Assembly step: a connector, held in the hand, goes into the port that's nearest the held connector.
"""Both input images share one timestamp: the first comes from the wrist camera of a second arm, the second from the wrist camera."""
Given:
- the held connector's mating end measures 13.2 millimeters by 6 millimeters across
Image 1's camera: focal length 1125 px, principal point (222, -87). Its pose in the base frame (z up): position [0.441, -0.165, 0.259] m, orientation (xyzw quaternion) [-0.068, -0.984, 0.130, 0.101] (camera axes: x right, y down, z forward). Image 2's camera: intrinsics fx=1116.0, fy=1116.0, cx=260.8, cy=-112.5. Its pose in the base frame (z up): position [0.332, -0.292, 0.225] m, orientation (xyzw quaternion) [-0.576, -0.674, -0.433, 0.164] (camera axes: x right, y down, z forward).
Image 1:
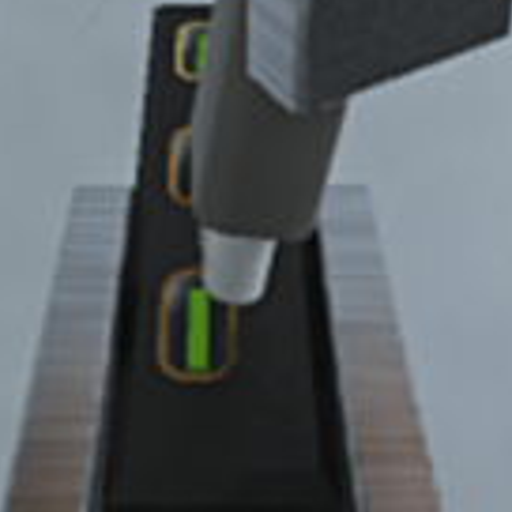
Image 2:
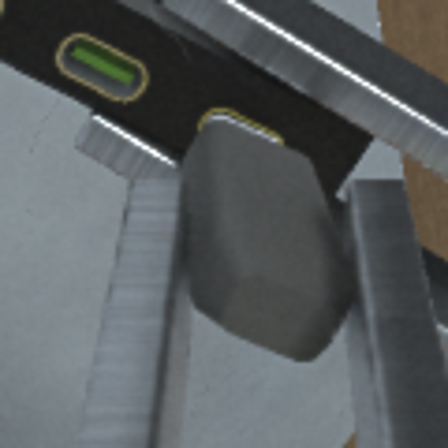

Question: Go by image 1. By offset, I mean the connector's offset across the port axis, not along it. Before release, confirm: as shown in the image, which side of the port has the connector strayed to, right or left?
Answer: Right

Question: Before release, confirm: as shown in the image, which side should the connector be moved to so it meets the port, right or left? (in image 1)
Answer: Left

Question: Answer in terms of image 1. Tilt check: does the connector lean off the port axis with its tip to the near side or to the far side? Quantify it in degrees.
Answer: 1° to the far side

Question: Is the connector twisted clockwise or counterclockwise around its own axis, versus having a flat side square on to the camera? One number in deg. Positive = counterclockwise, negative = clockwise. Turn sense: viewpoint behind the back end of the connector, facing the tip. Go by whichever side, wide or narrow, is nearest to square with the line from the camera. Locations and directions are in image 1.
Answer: 13

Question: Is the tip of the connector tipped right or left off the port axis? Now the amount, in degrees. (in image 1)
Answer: 10° left

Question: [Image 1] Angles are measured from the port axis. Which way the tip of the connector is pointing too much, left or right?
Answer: It points too much to the left.

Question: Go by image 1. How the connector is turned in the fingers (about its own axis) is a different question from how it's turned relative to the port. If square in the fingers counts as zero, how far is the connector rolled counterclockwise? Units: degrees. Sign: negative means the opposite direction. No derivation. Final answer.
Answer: -28

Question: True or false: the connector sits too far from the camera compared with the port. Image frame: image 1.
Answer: True
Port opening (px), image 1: (197, 322)
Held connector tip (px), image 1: (230, 255)
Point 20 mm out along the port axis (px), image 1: (195, 172)
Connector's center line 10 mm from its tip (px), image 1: (247, 181)
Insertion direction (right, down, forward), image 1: [0.00, 0.90, 0.44]
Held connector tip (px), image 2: (240, 142)
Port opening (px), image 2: (241, 140)
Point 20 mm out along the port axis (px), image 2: (238, 208)
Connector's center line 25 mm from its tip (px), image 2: (256, 212)
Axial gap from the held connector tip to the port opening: 7.5 mm
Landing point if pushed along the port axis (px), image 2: (241, 119)
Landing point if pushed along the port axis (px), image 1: (230, 308)
